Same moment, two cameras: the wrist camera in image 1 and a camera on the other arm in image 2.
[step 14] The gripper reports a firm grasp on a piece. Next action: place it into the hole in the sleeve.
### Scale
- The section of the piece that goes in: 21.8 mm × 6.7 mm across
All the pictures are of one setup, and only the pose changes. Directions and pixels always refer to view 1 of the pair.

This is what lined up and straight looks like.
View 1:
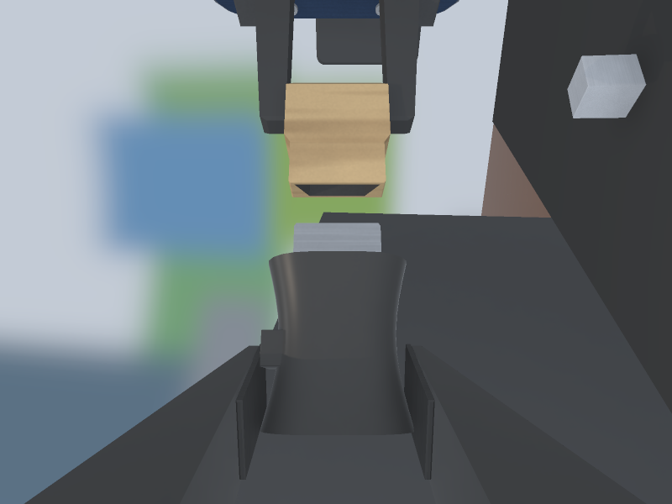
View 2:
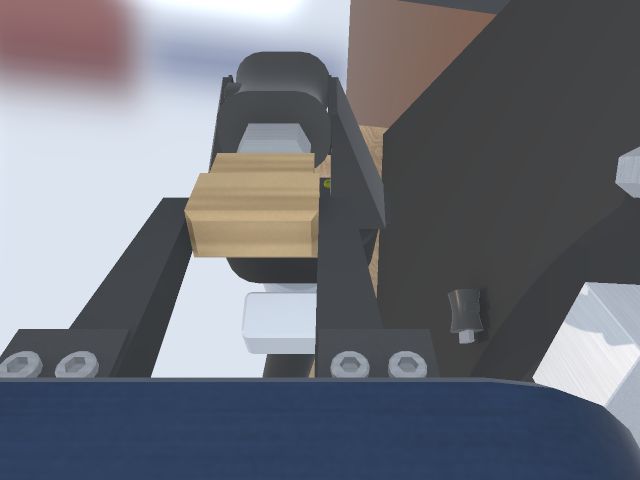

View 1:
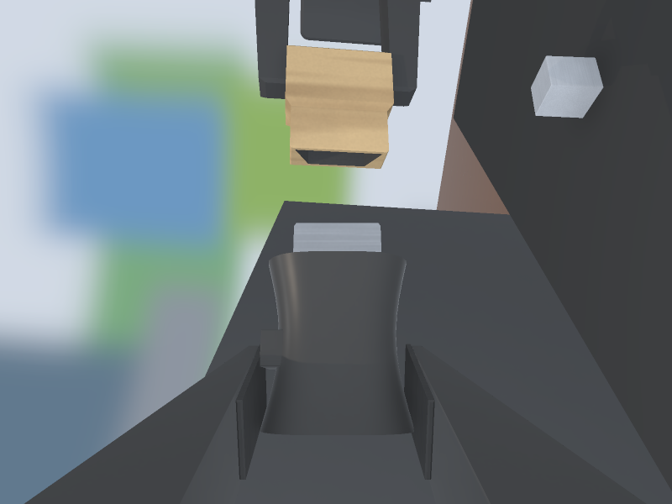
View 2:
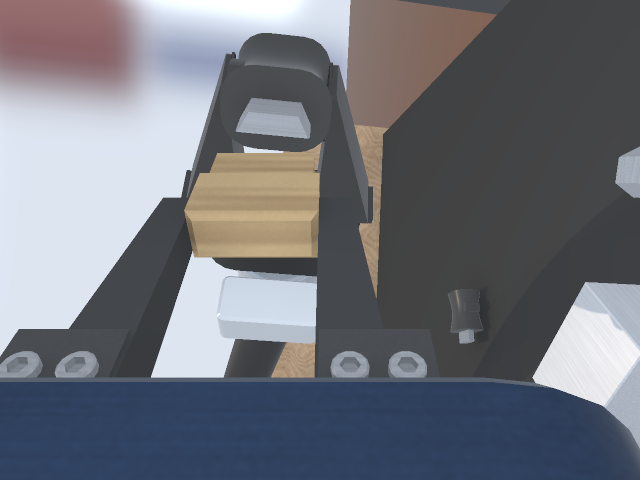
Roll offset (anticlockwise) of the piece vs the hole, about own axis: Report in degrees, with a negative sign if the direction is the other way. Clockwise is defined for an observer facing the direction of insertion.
6
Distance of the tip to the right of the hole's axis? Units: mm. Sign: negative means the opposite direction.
-0.3
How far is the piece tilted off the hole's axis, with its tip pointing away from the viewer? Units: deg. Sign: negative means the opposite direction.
1
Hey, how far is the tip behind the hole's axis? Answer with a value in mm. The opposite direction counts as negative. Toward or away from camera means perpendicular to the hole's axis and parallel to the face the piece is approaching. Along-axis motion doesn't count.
4.7
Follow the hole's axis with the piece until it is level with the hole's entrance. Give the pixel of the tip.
[336, 167]

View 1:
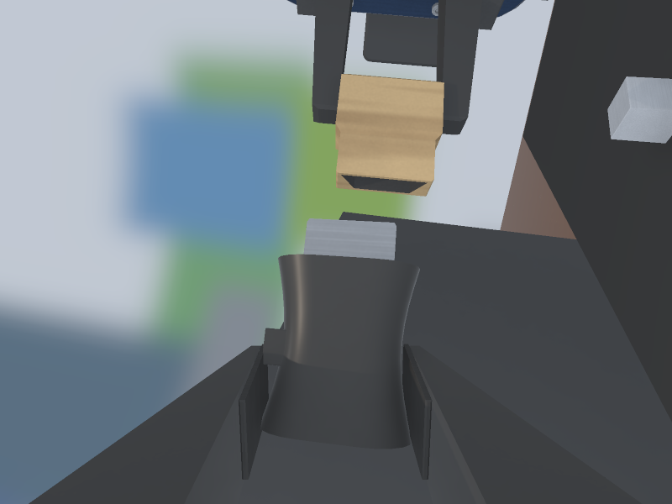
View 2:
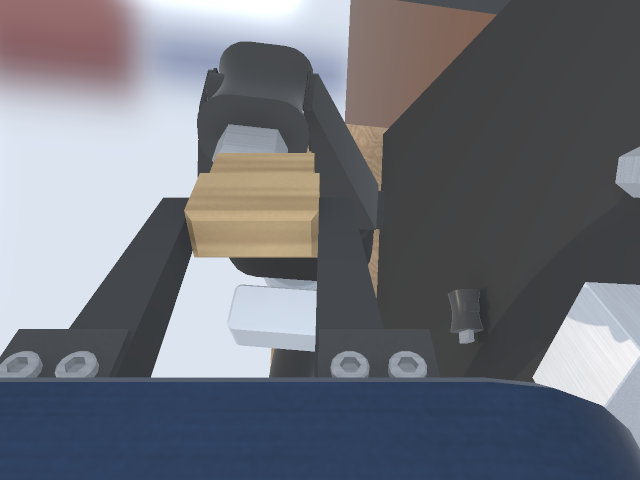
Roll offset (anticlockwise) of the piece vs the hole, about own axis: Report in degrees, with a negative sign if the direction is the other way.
7
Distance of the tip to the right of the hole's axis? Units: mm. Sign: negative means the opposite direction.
-6.9
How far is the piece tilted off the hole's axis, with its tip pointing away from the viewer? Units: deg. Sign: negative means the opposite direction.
-7
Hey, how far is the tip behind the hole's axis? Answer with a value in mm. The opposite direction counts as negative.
-3.5
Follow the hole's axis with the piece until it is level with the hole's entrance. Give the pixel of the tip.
[357, 176]

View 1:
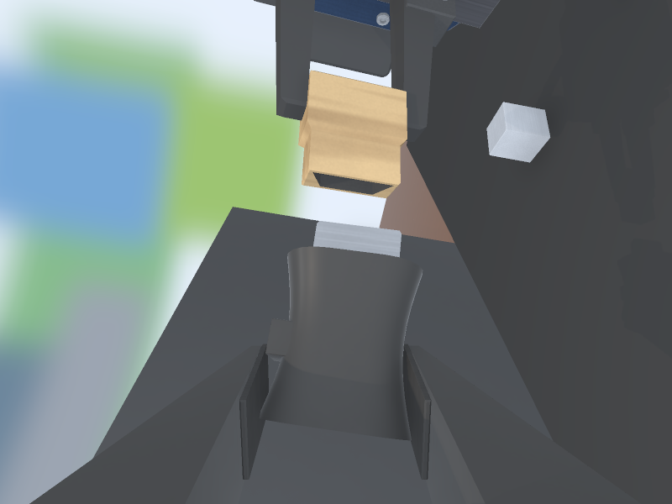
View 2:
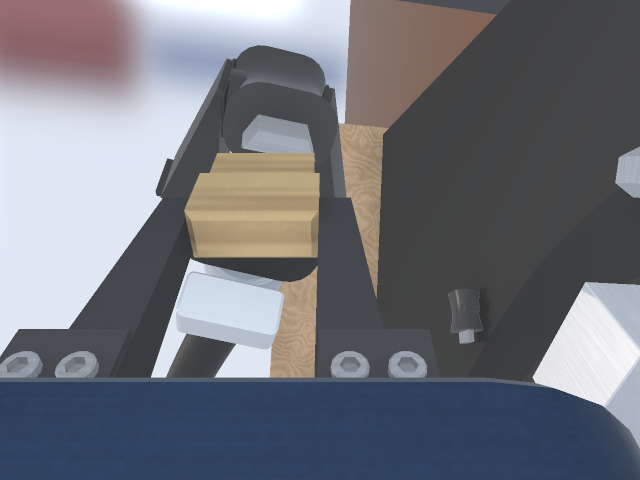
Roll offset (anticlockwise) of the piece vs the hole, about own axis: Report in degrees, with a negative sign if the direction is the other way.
15
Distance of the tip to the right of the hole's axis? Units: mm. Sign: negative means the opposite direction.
2.6
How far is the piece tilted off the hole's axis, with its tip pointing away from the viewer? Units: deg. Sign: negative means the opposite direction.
2
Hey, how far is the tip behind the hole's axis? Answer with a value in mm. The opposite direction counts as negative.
1.4
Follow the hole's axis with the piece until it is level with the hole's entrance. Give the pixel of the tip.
[359, 187]

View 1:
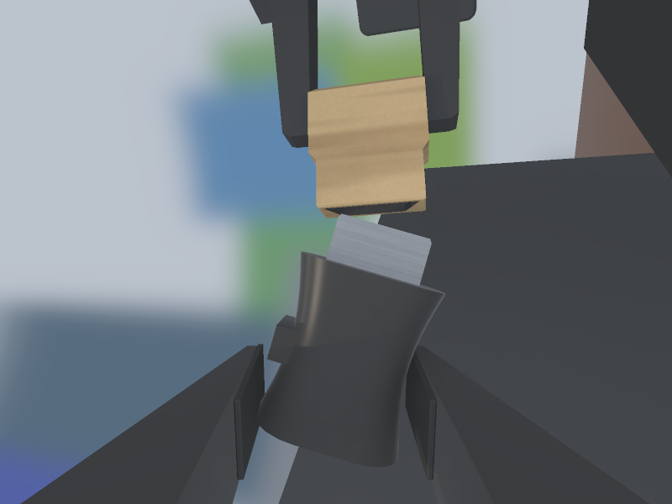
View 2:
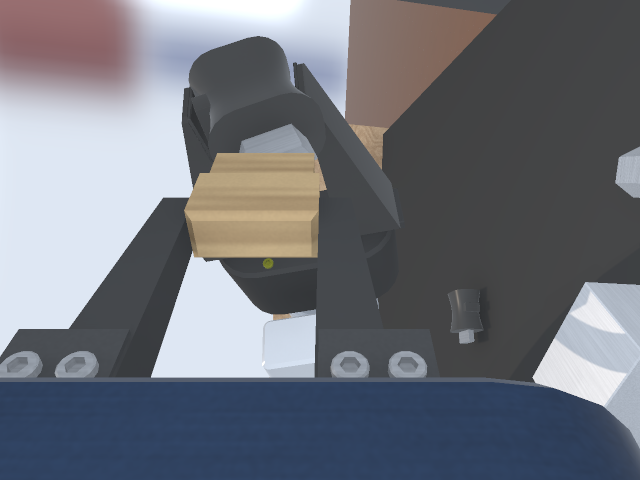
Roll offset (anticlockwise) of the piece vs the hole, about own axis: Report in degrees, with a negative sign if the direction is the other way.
-11
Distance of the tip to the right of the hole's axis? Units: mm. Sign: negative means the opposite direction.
2.7
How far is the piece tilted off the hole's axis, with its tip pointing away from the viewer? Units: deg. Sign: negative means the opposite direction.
-11
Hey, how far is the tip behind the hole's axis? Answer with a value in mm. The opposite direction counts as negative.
-1.1
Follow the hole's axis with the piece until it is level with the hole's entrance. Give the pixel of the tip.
[383, 207]

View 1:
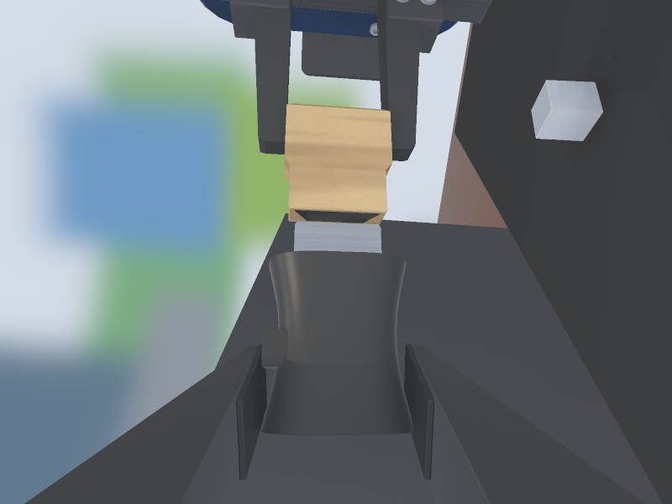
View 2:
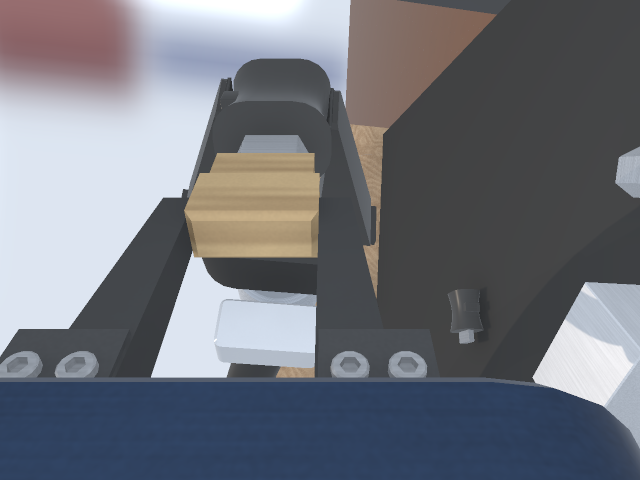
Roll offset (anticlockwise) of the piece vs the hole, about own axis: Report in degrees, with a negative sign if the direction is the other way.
0
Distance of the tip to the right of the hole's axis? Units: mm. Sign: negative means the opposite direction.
0.1
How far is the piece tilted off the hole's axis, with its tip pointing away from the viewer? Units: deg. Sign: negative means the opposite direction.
0
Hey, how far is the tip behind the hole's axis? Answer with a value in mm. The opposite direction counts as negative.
0.0
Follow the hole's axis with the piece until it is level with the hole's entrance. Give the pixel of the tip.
[336, 217]
